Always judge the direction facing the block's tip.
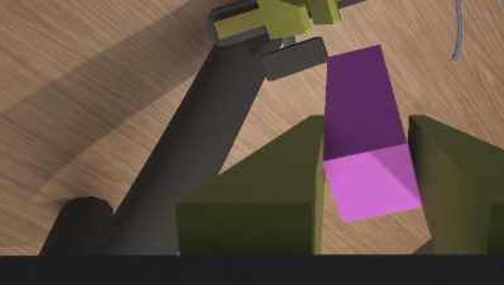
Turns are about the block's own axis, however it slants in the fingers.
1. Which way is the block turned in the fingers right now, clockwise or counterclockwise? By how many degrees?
15° clockwise
